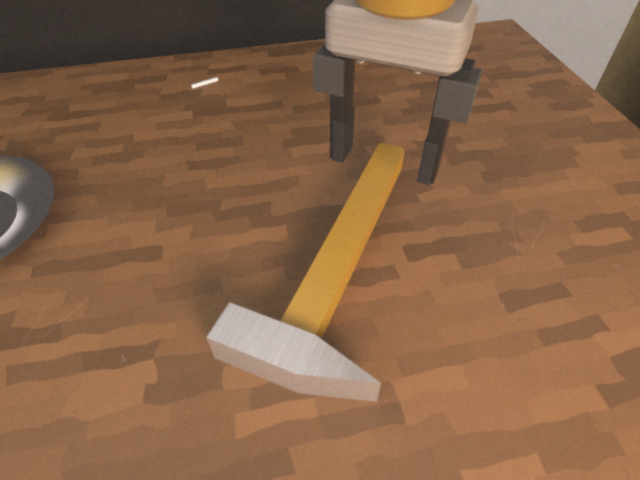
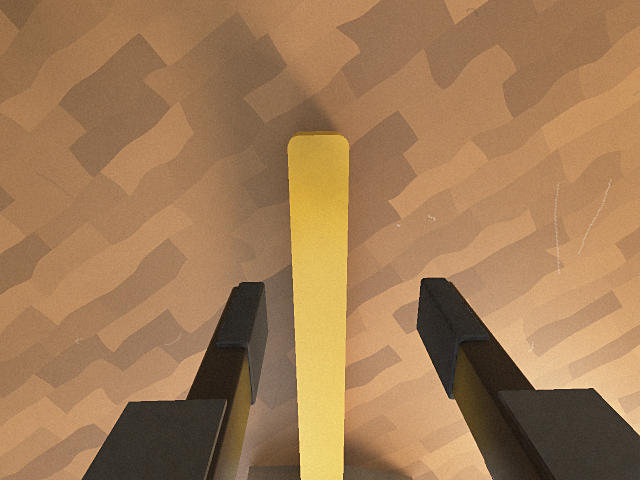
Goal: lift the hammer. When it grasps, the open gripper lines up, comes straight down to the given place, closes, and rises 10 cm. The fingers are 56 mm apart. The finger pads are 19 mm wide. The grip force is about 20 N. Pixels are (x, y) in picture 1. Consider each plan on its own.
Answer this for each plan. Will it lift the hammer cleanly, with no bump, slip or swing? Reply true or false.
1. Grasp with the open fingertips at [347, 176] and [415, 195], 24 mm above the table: false
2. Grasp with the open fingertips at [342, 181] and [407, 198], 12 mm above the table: false
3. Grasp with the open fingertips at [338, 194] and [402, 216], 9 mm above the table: false
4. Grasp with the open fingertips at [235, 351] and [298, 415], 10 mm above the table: false
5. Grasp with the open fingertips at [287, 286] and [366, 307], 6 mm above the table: true
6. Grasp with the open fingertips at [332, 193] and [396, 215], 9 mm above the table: false
